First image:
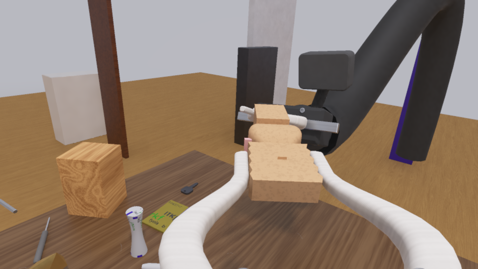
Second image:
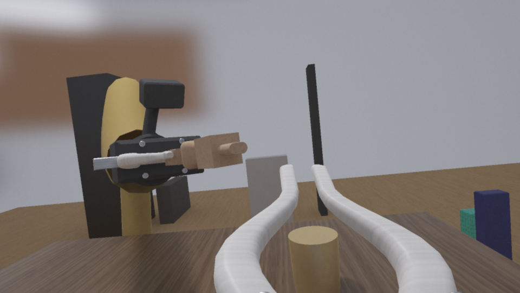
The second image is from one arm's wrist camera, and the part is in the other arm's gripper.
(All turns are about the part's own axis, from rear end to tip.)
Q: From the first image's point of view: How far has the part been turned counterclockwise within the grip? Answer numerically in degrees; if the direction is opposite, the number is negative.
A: -2.5

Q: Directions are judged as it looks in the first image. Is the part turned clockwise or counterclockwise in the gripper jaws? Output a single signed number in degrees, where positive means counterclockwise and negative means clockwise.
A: -2.5

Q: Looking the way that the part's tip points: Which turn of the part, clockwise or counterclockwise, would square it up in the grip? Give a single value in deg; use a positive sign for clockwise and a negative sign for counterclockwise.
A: -2.5
